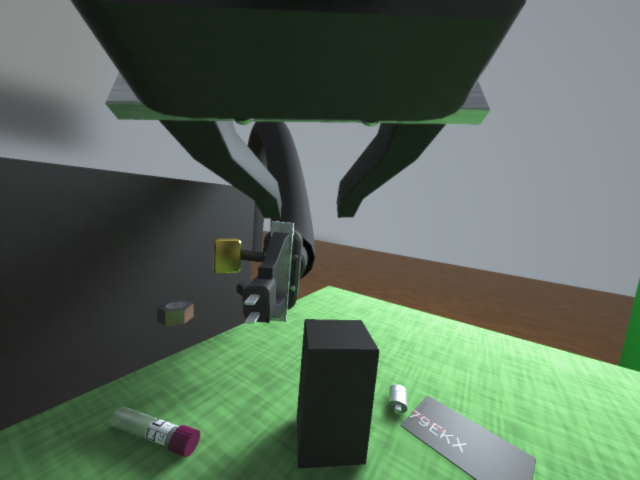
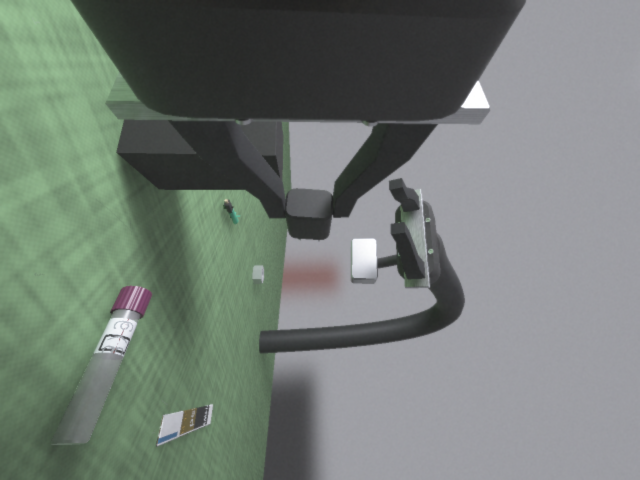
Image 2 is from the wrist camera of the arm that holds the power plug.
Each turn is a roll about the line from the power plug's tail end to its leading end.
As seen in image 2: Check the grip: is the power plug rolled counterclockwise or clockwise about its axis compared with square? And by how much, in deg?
5° clockwise

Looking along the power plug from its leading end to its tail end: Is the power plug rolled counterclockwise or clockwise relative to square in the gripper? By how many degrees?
5° counterclockwise
